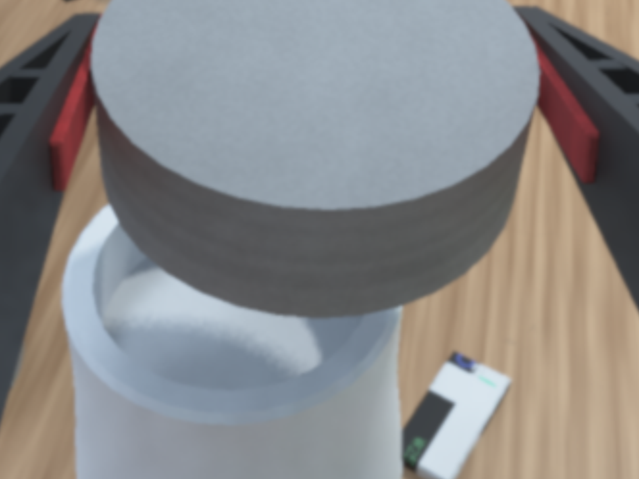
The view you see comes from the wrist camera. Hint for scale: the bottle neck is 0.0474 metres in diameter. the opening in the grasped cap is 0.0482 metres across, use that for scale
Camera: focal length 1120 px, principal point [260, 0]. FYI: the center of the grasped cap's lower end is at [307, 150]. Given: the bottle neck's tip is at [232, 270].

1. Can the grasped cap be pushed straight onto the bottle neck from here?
No. Move the grasped cap 10.2 mm to the left and 0.7 mm away from the viewer. Then slide it straight on.
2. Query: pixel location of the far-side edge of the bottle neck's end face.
[235, 159]
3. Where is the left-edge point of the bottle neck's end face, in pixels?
[70, 272]
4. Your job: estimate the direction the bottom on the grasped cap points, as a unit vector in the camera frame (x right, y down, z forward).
[-0.02, 0.80, 0.59]
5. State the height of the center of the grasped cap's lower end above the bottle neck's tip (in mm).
23.0 mm
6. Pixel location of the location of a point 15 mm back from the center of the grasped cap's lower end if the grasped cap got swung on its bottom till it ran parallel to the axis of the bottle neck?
[309, 57]
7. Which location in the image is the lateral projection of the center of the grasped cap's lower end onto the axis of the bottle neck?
[227, 147]
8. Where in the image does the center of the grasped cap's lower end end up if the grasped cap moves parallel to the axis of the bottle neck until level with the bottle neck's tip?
[306, 274]
